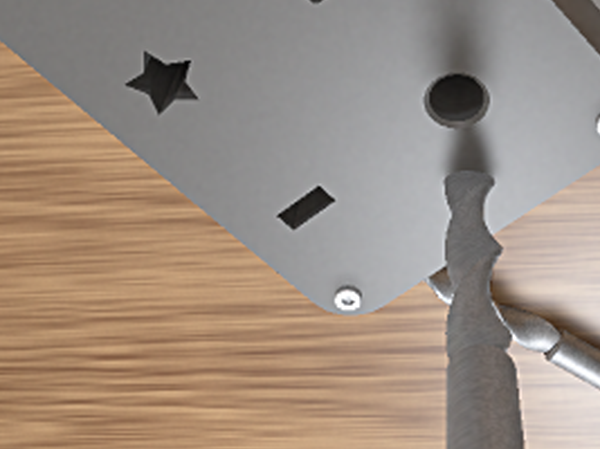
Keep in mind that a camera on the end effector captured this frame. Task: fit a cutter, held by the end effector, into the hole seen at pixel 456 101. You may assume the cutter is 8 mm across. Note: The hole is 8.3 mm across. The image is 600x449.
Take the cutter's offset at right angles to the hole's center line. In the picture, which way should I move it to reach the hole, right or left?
left
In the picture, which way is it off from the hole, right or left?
right
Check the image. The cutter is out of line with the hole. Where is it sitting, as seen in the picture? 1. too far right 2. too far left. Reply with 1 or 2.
1
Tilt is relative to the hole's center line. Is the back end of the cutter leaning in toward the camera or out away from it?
toward
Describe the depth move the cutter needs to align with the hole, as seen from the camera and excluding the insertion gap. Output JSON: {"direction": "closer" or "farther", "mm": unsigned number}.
{"direction": "closer", "mm": 14}
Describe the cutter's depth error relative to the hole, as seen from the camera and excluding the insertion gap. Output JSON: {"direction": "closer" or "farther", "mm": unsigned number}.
{"direction": "farther", "mm": 14}
